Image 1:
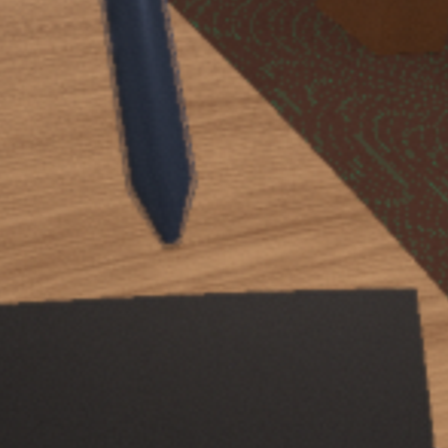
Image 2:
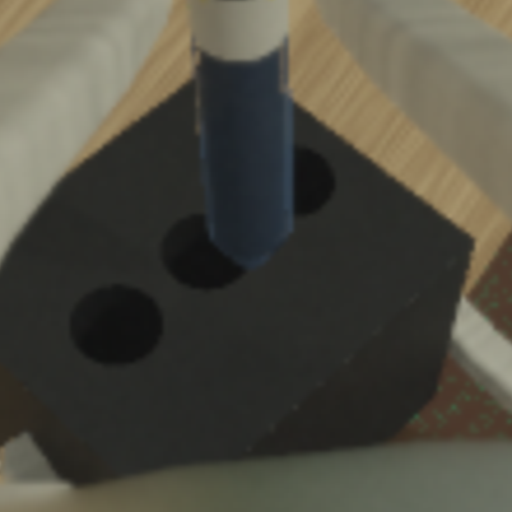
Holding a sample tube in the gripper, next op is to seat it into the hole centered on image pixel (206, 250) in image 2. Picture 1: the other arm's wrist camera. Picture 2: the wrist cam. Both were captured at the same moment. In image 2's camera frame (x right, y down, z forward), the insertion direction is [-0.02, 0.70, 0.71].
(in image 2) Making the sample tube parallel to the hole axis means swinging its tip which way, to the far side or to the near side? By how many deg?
2° to the near side
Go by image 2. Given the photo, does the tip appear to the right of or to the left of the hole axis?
Right
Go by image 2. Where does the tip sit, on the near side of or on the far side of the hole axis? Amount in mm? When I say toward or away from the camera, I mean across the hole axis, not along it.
8.9 mm to the near side
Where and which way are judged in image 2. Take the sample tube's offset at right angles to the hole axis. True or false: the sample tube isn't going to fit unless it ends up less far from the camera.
False
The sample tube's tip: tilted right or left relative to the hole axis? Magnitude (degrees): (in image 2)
3° right
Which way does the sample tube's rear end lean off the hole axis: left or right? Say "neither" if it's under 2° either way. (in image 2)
Left
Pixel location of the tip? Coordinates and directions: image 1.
(171, 246)
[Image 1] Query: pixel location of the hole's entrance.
(184, 340)
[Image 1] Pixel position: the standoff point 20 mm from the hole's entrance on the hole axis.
(174, 217)
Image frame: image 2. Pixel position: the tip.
(251, 261)
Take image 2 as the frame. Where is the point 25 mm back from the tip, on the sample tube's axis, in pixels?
(245, 155)
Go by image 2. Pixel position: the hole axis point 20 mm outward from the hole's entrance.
(207, 168)
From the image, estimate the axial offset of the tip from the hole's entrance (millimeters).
11.6
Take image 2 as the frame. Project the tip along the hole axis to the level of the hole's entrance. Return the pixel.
(248, 306)
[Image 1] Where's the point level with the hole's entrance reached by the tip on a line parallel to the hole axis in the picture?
(177, 323)
